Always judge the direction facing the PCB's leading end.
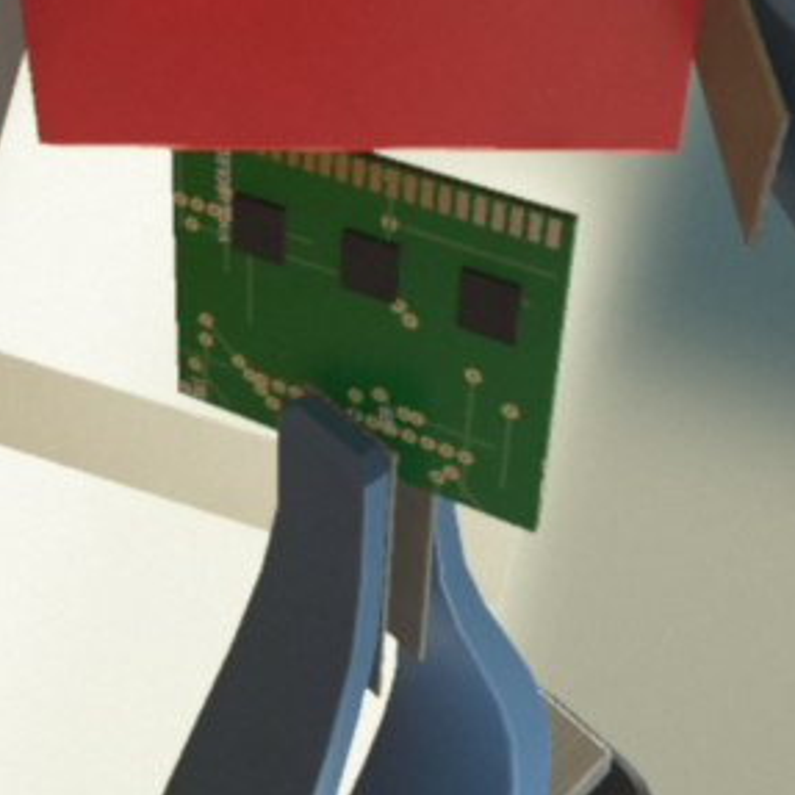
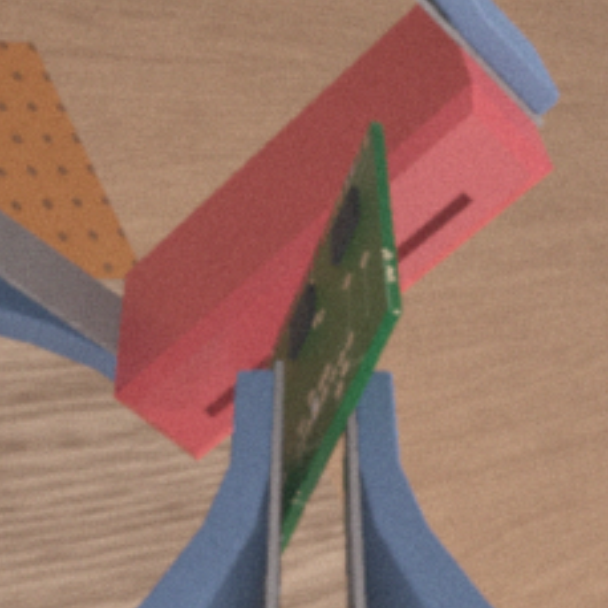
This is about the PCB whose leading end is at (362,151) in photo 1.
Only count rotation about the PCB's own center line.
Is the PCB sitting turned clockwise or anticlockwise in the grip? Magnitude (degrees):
anticlockwise, 21°

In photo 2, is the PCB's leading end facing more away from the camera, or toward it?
away

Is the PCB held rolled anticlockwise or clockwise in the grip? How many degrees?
anticlockwise, 21°
